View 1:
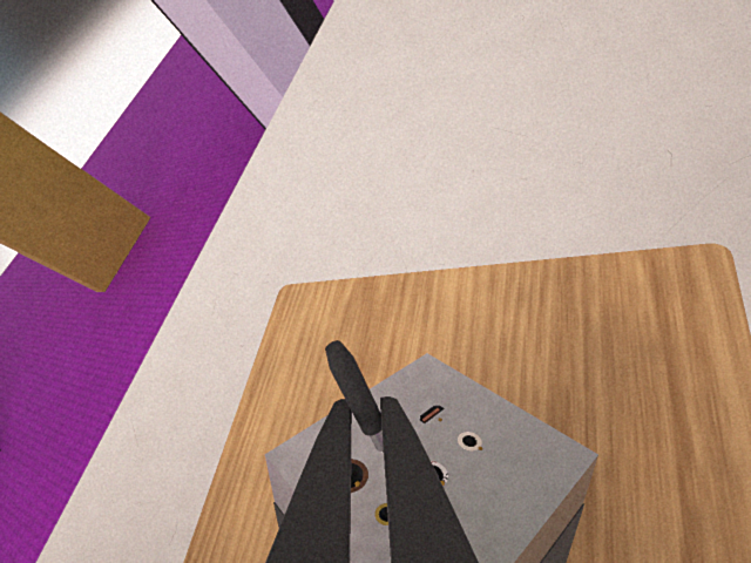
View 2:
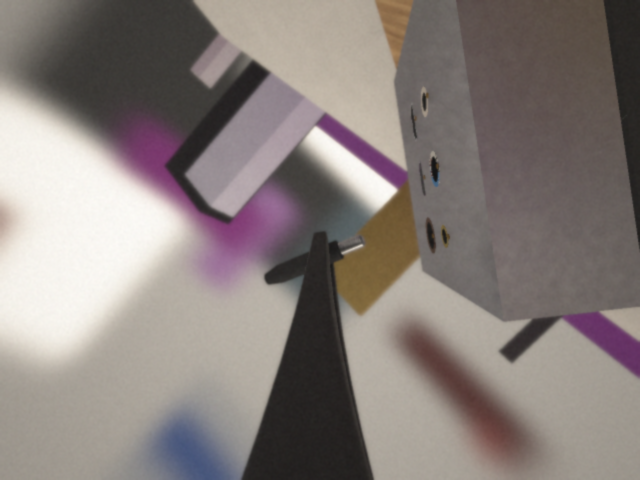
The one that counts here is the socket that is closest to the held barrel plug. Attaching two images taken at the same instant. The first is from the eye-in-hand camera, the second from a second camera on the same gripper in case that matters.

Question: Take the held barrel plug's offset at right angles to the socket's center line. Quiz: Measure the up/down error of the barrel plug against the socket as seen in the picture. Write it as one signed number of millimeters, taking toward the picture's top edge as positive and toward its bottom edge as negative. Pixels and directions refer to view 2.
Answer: +3 mm
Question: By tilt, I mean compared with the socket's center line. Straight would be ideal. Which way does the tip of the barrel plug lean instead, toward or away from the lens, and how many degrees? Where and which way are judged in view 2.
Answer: Toward the lens, 12°
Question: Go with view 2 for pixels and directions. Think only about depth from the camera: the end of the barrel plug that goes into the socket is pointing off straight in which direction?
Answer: Toward the camera
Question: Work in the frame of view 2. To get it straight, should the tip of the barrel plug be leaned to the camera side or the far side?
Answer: Lean it 12° to the far side.
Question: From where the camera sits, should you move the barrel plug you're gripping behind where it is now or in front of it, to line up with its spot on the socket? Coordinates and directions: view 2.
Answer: In front
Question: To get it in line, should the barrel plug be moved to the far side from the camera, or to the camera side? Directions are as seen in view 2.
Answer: To the camera side, 4 mm.
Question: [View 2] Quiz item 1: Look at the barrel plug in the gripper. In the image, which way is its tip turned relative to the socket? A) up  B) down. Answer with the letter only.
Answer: A
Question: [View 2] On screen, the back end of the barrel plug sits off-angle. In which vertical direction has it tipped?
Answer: Down
